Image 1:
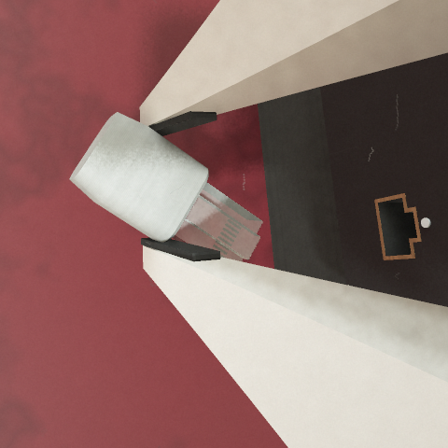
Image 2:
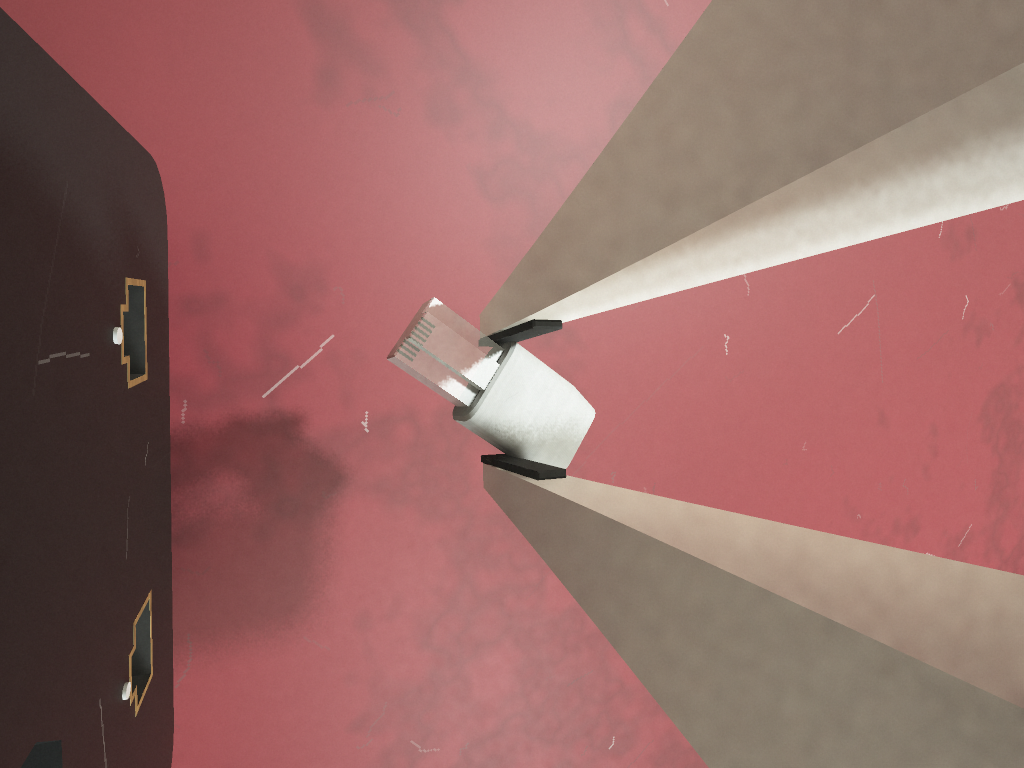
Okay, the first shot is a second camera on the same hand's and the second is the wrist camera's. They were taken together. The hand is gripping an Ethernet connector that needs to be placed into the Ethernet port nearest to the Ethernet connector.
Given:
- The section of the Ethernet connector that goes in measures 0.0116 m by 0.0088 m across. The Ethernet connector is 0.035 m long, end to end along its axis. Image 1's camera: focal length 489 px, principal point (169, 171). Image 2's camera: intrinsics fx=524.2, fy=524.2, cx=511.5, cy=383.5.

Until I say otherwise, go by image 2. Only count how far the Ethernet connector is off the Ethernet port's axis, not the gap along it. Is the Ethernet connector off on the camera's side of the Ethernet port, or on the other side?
the other side
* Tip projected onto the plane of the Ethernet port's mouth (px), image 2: (143, 312)
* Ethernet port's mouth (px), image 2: (137, 332)
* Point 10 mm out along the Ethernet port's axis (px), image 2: (222, 335)
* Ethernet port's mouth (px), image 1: (394, 227)
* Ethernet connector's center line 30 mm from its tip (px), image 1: (117, 162)
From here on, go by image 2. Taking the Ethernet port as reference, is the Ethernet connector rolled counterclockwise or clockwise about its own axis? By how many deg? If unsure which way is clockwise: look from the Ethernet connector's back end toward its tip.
Clockwise, 10°
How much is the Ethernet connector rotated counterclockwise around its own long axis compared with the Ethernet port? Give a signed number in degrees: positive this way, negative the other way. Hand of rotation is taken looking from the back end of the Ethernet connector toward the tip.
-10
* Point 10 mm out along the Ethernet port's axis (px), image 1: (358, 228)
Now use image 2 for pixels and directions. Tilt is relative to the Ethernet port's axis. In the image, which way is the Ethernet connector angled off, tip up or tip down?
Tip up
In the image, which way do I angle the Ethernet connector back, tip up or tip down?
Tip down
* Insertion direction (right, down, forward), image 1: [0.93, 0.02, 0.36]
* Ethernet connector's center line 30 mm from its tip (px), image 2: (545, 424)
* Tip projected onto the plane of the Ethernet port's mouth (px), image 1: (384, 240)
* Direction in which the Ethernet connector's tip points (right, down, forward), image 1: [0.80, 0.55, 0.24]
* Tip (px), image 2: (409, 327)
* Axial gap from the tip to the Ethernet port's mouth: 36.5 mm
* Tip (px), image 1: (242, 246)
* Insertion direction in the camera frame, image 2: [-0.93, -0.02, -0.37]
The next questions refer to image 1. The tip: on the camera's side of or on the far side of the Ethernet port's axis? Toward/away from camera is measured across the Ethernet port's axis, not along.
Far side
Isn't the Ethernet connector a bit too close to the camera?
No
